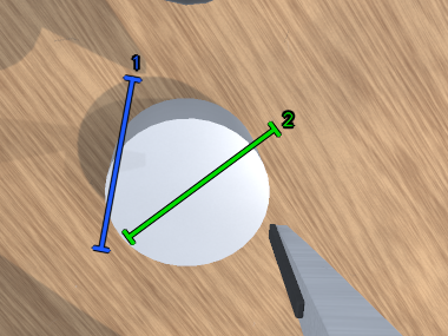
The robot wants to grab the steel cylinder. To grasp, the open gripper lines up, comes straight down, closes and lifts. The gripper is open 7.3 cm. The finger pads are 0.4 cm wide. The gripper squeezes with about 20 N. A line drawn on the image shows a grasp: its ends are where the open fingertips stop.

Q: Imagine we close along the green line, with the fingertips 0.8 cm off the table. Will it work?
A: Yes
